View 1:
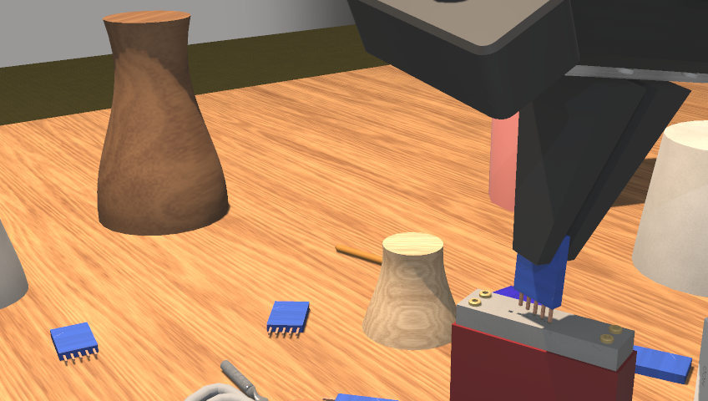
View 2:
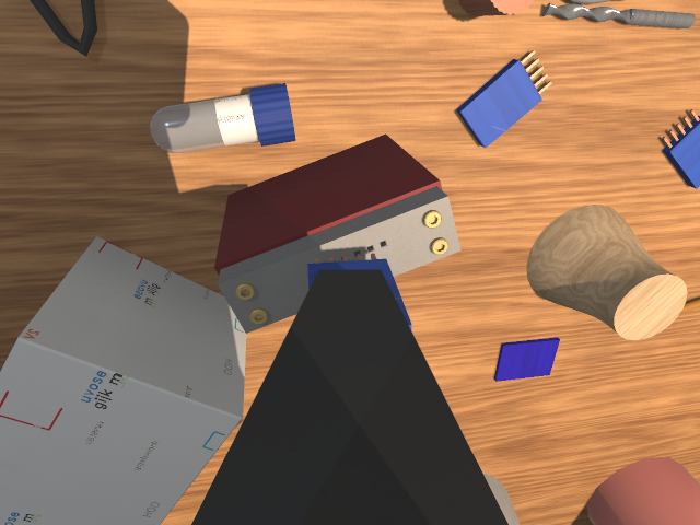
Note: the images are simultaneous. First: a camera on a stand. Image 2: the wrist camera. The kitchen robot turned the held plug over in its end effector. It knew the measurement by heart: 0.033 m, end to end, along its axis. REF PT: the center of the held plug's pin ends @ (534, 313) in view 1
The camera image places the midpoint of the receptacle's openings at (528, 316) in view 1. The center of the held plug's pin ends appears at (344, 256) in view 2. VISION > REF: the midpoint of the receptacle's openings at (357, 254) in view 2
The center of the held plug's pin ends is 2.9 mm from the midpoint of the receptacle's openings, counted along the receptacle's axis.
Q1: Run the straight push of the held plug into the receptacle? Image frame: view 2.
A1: No. Tilt the held plug's back end 4 degrees right, pivoting on its leading end. Twist it 18 degrees counterclockwise, as seen from its back end. Shift the held plug 3.3 mm right and 2.2 mm away from the camera. Then guide it straight in.
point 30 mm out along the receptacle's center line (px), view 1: (532, 239)
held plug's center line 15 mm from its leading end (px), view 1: (539, 275)
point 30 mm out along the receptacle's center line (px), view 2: (386, 320)
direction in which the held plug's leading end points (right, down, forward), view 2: [-0.11, -0.46, 0.88]
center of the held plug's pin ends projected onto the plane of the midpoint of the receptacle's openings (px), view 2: (342, 251)
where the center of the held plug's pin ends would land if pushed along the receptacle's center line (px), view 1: (534, 320)

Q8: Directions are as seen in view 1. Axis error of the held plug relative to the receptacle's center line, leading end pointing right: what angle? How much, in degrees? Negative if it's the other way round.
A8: -3

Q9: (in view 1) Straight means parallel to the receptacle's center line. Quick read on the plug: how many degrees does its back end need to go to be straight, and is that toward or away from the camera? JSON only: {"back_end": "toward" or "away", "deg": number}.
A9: {"back_end": "away", "deg": 3}
